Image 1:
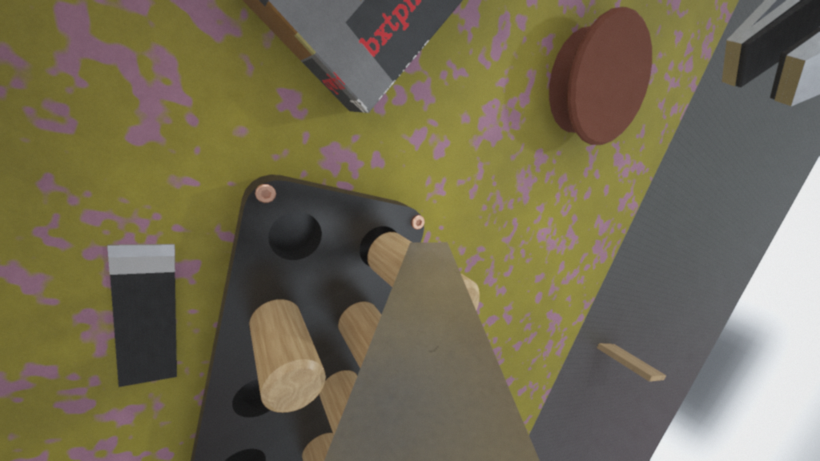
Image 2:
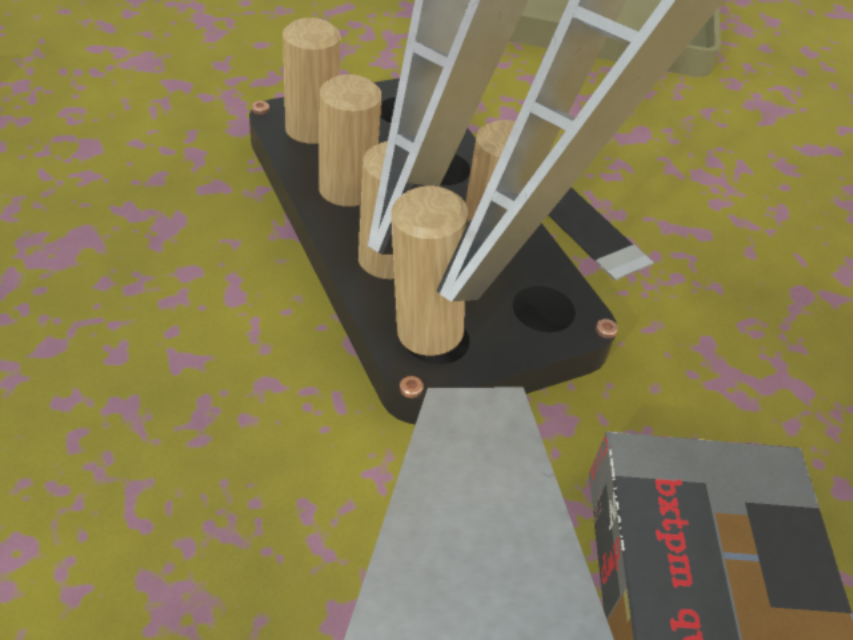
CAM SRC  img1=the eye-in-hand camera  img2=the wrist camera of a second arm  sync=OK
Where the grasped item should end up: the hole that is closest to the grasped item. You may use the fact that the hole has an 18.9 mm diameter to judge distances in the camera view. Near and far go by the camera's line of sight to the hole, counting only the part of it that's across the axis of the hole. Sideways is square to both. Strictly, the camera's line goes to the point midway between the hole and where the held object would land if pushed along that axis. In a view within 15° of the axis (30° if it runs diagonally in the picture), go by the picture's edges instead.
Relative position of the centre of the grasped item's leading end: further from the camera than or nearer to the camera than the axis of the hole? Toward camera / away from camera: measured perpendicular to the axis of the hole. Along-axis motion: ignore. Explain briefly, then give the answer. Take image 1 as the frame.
Image 1: leading end at [385, 251], hole at [380, 247]
Image 2: leading end at [430, 333], hole at [436, 338]
Let g be the gap along the axis, d the offset away from image 1's camera, and s the offset downward in image 1
s ≈ 0.0 mm
In image 1 it looks 2.8 mm out along the axis: 0.54 g + 0.84 d = 2.8
In image 2 it looks 1.3 mm out along the axis: 0.67 g - 0.03 d + 0.74 s = 1.3
Solving: g = 2.0 mm, d = 2.0 mm
=> Further

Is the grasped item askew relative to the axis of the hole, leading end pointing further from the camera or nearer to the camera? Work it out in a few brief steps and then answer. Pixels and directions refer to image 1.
If it were straight, the grasped item would be seen about 34° from end-on
It's seen about 40° from end-on
Its rear end leans 40 - 34 = 6° further from the camera, so its leading end points nearer to the camera
=> Nearer

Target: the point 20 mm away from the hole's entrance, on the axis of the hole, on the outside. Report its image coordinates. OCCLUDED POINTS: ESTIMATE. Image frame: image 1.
[402, 266]

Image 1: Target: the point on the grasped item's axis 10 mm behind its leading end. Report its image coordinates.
[398, 261]

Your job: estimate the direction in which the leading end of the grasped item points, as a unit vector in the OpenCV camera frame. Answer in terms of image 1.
[-0.57, -0.34, 0.75]

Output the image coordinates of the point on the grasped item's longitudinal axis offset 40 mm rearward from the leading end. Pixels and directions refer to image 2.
[429, 229]

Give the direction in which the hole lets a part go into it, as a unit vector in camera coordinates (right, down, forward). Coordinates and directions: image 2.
[-0.09, 0.68, 0.73]

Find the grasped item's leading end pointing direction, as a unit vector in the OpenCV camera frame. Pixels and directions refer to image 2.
[0.01, 0.65, 0.76]

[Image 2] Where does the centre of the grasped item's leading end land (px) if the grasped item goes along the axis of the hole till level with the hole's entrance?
[429, 338]

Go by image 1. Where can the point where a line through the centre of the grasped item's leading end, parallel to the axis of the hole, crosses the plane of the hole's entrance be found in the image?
[383, 249]
